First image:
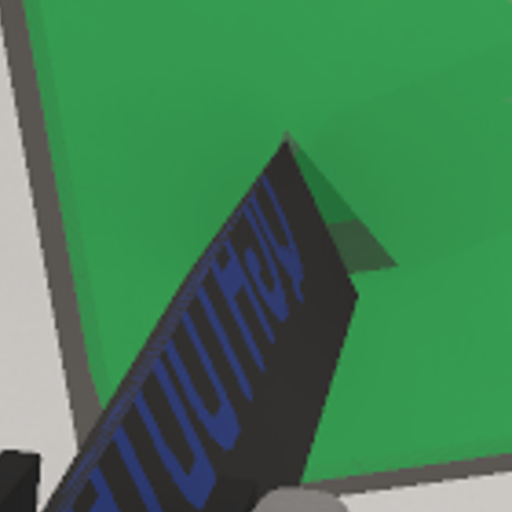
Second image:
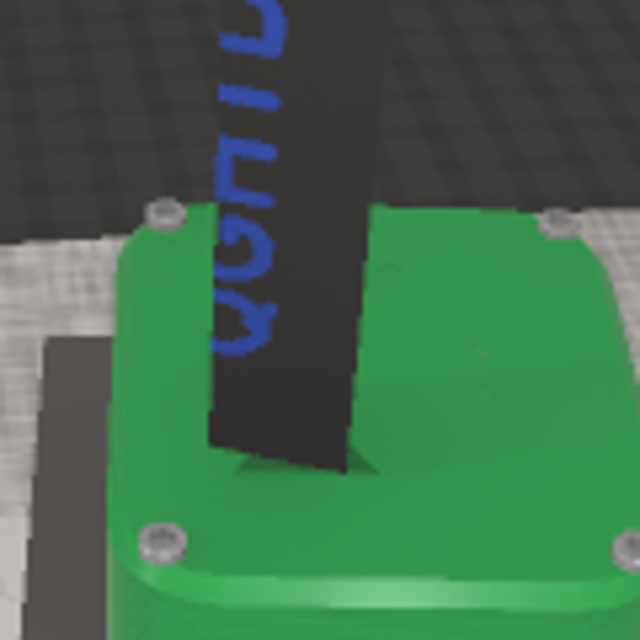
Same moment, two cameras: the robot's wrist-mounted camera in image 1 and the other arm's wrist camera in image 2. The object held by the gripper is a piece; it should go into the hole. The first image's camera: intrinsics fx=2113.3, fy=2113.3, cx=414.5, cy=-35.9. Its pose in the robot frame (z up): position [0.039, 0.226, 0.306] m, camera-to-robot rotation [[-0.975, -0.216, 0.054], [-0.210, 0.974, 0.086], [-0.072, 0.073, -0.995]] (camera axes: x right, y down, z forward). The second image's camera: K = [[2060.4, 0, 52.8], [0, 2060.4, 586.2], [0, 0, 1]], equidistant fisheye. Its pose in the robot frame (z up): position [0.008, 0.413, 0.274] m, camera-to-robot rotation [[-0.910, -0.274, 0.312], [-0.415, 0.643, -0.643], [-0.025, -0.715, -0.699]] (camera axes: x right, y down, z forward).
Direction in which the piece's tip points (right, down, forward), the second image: [0.03, 0.67, 0.74]
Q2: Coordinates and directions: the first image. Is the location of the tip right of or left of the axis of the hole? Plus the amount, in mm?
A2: Left, 1.9 mm
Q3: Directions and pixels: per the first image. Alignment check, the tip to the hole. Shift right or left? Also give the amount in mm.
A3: Right, 1.9 mm
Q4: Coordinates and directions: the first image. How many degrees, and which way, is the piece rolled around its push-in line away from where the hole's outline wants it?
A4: 15.5° clockwise.
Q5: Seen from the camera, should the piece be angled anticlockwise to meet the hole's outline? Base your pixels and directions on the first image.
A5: Yes
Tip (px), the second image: (286, 433)
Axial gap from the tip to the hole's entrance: 1.5 mm
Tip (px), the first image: (276, 237)
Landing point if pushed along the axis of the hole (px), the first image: (279, 233)
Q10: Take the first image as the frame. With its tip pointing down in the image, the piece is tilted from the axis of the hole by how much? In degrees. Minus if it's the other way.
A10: -3.3
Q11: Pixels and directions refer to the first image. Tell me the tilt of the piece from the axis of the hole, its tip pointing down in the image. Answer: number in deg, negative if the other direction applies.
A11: -3.3
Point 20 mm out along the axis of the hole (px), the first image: (267, 286)
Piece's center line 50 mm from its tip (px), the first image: (162, 469)
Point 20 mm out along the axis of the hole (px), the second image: (316, 281)
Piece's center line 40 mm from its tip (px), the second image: (308, 96)
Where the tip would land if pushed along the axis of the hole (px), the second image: (285, 444)
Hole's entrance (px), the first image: (302, 229)
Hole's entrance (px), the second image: (304, 445)
